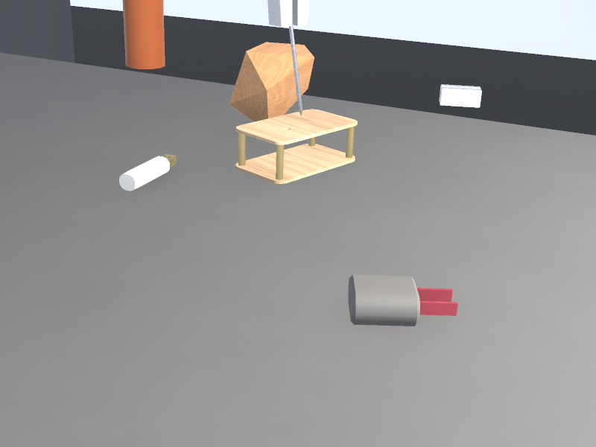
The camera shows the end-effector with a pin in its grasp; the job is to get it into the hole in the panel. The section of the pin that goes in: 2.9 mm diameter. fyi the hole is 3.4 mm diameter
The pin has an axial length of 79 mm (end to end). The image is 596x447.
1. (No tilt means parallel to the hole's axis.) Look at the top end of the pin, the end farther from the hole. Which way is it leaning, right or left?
Left
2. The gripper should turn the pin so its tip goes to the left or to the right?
So the tip goes to the left.
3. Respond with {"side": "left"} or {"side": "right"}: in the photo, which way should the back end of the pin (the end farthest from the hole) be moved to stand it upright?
{"side": "right"}
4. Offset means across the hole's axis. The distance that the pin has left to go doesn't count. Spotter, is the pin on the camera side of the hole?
No
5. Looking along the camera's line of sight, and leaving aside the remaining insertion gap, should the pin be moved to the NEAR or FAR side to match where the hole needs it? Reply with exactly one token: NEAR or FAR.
NEAR
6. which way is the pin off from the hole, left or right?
right
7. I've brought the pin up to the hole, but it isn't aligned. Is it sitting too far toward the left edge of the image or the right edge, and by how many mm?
The right edge, 9.6 mm
